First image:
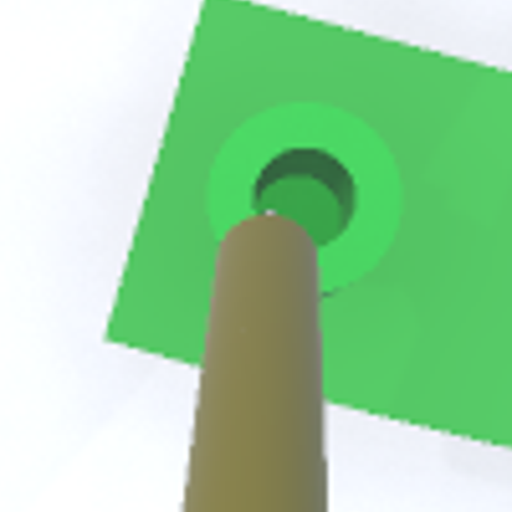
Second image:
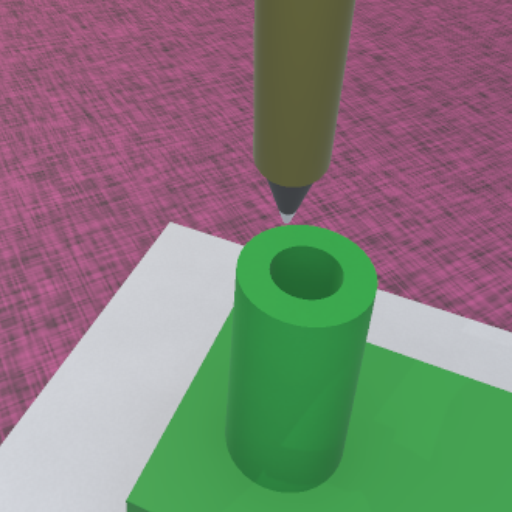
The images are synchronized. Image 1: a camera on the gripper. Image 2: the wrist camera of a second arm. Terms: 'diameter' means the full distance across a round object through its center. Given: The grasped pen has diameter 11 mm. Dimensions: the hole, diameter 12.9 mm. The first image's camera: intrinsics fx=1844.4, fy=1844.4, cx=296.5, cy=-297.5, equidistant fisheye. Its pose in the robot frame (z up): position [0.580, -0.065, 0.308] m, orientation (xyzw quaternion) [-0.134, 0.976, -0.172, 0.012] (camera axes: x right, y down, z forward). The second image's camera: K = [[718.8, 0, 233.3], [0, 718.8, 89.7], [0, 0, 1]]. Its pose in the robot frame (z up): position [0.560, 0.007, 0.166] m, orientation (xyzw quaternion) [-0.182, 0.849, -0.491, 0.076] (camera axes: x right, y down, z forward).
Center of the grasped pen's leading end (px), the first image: [269, 213]
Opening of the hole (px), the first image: [304, 198]
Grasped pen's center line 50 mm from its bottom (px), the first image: [262, 365]
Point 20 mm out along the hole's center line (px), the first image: [309, 184]
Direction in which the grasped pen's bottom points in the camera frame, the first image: [0.00, -0.01, 1.00]
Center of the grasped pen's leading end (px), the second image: [286, 220]
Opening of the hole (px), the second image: [306, 271]
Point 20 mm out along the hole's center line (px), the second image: [319, 179]
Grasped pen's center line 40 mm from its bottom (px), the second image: [300, 52]
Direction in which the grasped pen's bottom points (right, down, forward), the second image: [0.02, 0.64, 0.77]
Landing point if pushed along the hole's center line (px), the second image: [279, 280]
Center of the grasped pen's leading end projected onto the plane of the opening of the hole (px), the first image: [269, 221]
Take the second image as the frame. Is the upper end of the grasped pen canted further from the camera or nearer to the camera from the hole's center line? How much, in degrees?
Nearer, 20 degrees
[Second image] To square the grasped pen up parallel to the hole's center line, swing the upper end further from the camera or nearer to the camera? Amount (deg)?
Further, 20 degrees
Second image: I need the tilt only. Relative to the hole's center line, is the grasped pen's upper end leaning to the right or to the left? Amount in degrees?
0 degrees
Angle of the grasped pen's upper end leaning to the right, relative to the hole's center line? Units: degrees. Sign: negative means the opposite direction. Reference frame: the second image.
0
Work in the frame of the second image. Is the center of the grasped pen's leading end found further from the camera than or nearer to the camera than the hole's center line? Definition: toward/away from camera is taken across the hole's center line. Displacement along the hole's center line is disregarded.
Nearer
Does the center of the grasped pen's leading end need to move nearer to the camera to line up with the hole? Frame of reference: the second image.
No
